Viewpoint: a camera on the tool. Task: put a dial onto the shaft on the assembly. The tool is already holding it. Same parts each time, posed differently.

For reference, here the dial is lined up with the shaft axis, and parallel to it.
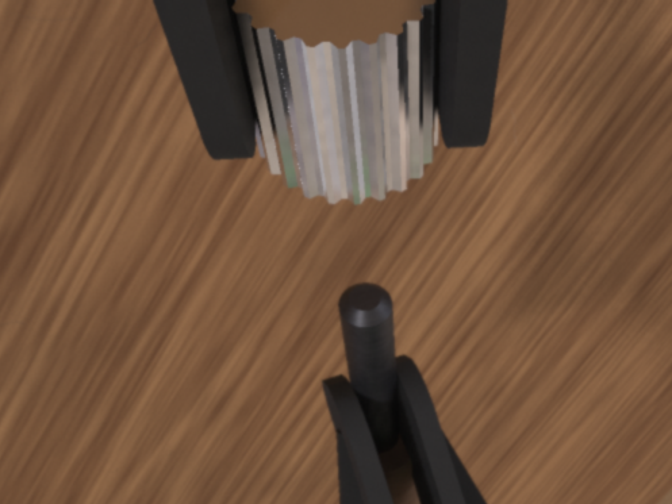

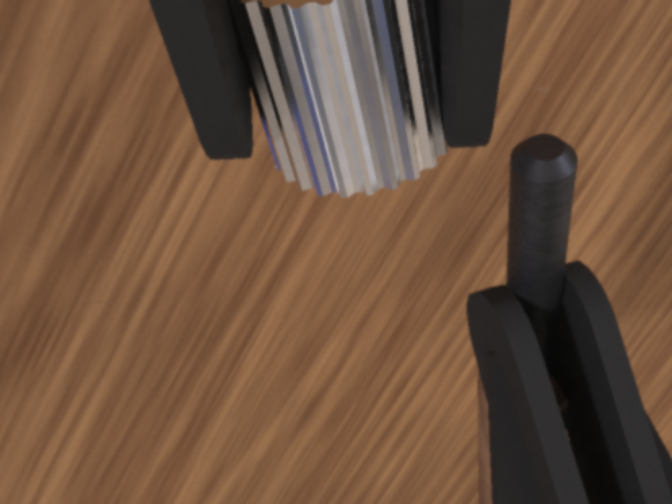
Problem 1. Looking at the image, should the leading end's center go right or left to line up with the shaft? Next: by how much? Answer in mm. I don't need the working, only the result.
Right, 18.7 mm

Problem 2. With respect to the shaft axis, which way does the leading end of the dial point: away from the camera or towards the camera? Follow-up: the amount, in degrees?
Towards, 8°

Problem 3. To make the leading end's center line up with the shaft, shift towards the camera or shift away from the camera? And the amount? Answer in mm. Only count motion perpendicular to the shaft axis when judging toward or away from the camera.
Away, 0.7 mm
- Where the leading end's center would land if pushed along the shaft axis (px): (365, 155)

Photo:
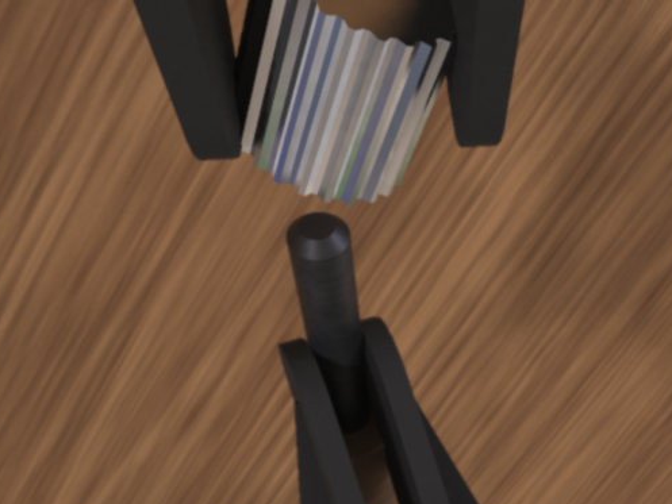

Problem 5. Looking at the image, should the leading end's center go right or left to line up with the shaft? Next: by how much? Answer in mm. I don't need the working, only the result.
Left, 1.6 mm

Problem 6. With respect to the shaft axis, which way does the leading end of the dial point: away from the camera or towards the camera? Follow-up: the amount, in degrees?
Towards, 1°

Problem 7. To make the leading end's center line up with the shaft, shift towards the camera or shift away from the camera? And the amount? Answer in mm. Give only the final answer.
Towards, 1.6 mm
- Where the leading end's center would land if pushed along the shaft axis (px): (329, 213)

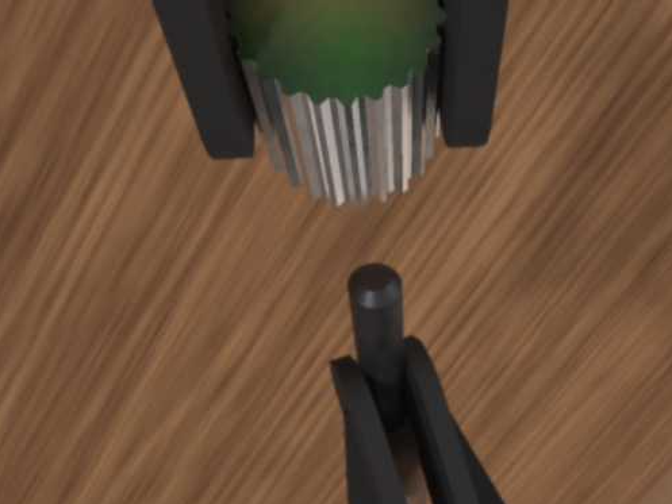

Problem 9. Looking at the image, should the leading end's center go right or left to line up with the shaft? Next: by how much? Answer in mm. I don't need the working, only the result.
Right, 1.3 mm

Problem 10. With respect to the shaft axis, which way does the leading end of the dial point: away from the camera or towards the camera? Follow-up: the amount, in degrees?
Away, 14°
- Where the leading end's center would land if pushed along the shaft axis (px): (364, 278)

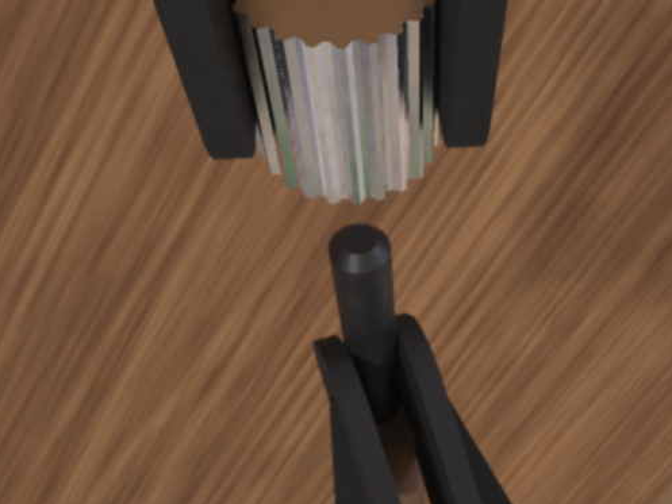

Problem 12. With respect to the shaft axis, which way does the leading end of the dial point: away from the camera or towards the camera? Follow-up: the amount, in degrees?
Towards, 1°

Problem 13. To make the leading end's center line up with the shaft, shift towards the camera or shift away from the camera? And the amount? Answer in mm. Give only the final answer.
Towards, 3.4 mm
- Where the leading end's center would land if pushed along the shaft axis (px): (357, 215)

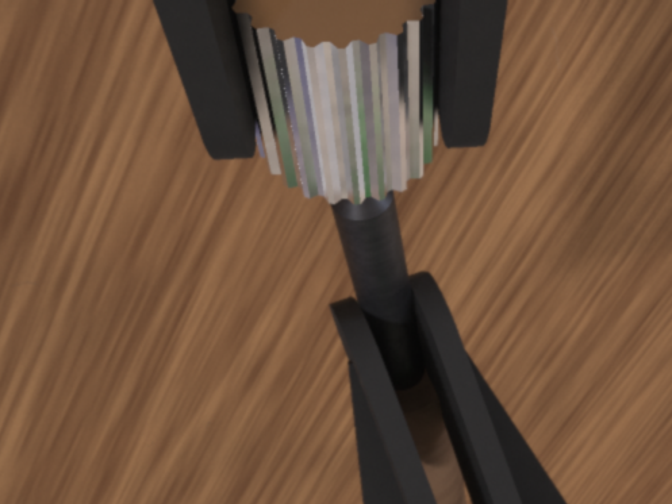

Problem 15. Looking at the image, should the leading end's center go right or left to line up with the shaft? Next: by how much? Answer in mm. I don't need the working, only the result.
Left, 0.1 mm

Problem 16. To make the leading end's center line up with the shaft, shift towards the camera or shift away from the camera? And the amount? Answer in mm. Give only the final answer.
0.0 mm
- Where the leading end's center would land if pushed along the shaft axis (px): (359, 184)

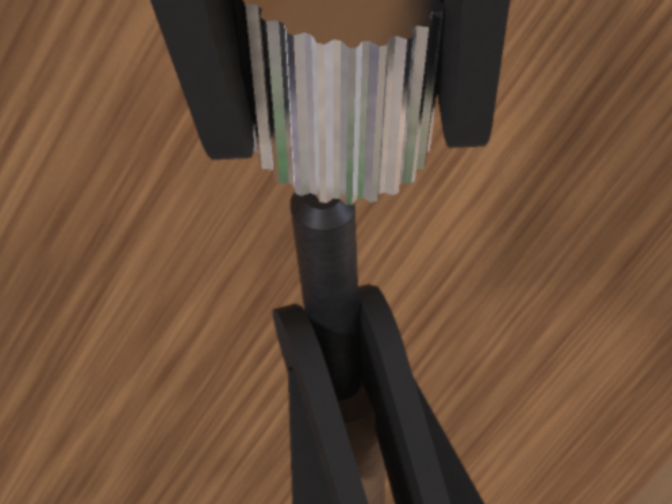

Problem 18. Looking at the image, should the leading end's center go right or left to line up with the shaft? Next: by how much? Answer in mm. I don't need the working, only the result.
Left, 2.4 mm

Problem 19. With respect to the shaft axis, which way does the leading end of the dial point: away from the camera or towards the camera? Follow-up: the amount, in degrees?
0°
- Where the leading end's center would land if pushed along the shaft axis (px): (343, 194)
